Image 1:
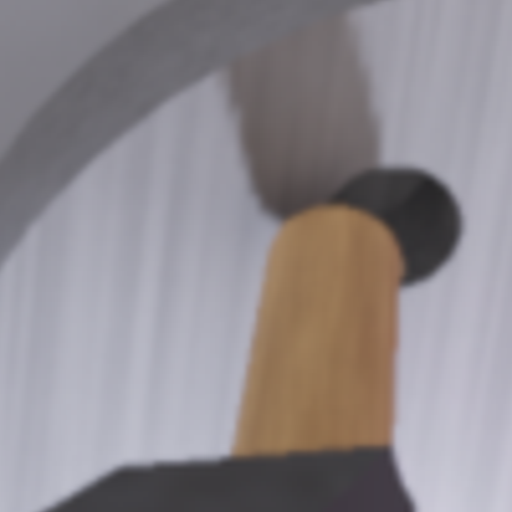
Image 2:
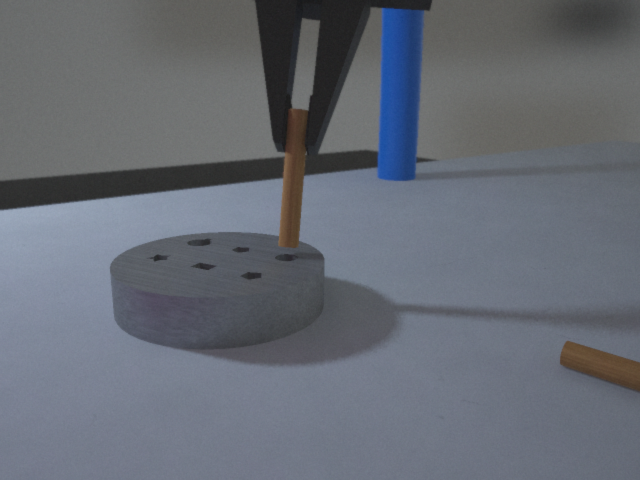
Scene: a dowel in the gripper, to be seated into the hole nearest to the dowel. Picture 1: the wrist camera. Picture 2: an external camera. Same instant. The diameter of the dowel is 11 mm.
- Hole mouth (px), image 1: (392, 228)
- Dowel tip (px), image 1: (334, 264)
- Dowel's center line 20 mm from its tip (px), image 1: (323, 368)
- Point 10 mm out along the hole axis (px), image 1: (412, 273)
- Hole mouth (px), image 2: (286, 257)
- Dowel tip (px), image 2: (288, 246)
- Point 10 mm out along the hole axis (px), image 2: (286, 239)
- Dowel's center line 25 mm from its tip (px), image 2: (291, 200)
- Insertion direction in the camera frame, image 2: [-0.02, 0.96, 0.27]
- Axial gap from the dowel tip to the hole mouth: 5 mm
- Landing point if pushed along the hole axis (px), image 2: (288, 254)
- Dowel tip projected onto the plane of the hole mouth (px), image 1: (326, 243)

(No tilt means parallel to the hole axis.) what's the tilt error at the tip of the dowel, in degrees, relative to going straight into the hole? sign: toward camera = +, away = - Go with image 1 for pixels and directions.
-4°

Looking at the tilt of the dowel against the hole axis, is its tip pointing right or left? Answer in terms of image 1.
Right

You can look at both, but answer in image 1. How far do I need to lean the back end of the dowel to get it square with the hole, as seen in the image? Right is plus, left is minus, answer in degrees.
9°
